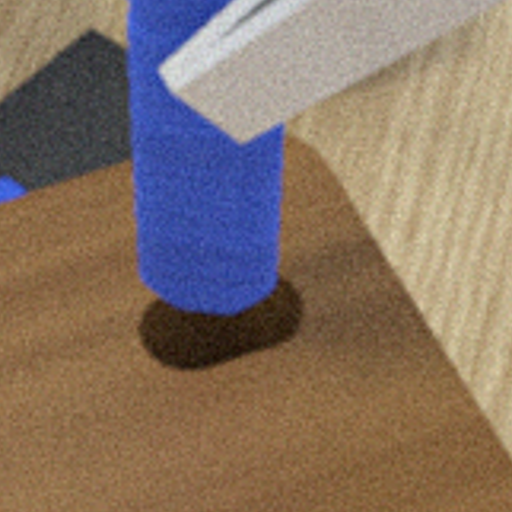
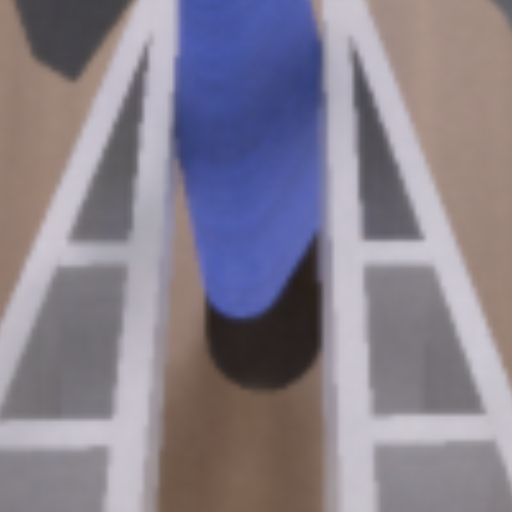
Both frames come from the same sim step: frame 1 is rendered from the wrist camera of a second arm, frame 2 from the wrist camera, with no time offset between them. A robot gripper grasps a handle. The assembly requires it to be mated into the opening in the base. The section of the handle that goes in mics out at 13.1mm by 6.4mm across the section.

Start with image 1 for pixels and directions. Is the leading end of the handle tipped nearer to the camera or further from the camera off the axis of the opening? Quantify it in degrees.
3 deg further

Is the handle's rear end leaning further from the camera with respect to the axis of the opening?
no

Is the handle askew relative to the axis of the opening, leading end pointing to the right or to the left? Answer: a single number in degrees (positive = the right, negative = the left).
1

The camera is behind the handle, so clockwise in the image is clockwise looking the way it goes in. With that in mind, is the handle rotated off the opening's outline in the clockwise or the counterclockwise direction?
It's rotated off in the clockwise direction.

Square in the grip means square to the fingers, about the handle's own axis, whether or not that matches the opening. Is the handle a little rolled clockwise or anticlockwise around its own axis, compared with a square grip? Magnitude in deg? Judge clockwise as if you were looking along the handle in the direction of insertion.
32 deg clockwise

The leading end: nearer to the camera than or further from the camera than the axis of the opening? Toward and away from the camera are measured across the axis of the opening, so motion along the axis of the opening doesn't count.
nearer

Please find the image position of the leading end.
x=206, y=294

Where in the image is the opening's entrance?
x=221, y=319

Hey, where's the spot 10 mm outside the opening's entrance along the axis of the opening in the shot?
x=224, y=256

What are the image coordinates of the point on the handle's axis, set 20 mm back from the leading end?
x=207, y=168

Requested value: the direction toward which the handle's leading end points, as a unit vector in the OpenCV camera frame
[0.17, 0.53, 0.83]

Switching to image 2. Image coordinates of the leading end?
x=266, y=254

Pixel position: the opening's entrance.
x=265, y=288

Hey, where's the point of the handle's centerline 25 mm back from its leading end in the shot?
x=256, y=159

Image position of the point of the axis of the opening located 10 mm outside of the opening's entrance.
x=267, y=260

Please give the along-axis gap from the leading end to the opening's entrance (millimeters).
4.9

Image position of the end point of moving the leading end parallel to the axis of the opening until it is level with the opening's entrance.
x=265, y=267

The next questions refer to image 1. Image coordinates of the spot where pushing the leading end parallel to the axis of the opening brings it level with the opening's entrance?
x=205, y=325
